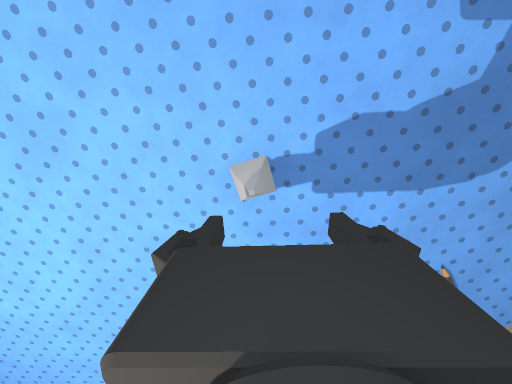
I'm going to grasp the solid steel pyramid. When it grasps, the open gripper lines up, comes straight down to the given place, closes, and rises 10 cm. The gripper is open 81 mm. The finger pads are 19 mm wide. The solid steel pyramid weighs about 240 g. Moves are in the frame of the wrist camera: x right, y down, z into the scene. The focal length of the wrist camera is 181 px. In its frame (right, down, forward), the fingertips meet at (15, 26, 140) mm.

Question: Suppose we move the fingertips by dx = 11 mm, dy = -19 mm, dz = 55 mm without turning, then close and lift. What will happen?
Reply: A finger hits the solid steel pyramid on the way in.

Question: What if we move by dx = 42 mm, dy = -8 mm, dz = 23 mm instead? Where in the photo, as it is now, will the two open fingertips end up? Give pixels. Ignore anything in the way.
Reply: (274, 212) and (365, 210)

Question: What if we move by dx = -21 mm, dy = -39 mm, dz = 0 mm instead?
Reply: (196, 176) and (301, 173)

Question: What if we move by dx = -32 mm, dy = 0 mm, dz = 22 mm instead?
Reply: (192, 221) and (282, 219)

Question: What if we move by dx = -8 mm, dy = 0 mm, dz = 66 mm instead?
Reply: (226, 215) and (298, 213)

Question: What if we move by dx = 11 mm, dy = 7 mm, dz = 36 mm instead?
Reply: (241, 226) and (324, 224)

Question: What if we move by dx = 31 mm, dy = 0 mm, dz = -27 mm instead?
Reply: (265, 234) and (397, 231)

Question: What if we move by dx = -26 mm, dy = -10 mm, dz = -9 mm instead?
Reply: (185, 215) and (296, 212)

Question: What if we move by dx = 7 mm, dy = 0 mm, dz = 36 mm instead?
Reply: (237, 219) and (320, 217)
